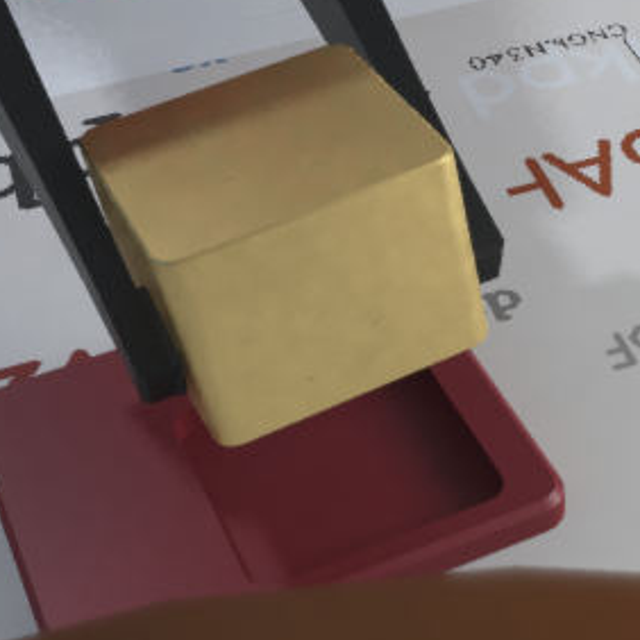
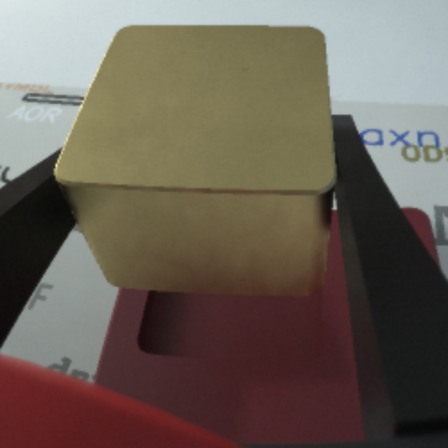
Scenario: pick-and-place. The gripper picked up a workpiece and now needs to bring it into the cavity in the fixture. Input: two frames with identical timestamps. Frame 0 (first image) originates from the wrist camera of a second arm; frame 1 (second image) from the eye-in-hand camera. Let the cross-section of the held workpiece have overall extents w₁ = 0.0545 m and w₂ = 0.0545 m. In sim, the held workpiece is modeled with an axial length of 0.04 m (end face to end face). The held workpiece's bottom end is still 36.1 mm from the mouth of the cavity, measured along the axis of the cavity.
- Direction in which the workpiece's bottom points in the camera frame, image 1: [0.12, 0.75, 0.65]
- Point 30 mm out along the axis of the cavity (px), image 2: (222, 221)
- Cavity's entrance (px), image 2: (234, 283)
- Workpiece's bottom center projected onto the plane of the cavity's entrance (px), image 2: (235, 283)

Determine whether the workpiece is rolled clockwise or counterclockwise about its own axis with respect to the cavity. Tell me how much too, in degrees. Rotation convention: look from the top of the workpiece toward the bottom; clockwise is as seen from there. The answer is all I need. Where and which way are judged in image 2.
1 degree counterclockwise

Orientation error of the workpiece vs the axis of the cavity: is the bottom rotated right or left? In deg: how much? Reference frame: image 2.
1 degree left

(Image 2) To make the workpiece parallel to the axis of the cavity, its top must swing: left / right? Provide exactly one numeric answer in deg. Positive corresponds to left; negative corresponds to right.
+1
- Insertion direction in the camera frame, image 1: [0.03, 0.70, 0.71]
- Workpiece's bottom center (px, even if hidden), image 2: (219, 205)
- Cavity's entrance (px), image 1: (335, 452)
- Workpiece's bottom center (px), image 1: (310, 322)
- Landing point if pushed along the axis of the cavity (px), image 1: (335, 453)
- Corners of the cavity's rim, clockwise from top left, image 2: (167, 217), (321, 219), (324, 361), (133, 352)
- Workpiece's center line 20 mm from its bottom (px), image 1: (285, 236)
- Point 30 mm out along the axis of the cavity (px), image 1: (314, 345)
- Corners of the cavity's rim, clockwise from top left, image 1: (168, 415), (406, 332), (512, 491), (253, 592)

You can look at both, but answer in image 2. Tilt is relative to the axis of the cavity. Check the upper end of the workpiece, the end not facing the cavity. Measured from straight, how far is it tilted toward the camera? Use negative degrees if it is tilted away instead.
7°

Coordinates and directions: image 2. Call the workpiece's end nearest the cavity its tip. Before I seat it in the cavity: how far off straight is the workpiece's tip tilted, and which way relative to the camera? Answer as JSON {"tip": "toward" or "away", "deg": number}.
{"tip": "away", "deg": 7}

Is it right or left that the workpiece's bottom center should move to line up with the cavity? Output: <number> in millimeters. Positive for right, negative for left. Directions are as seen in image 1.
0.0
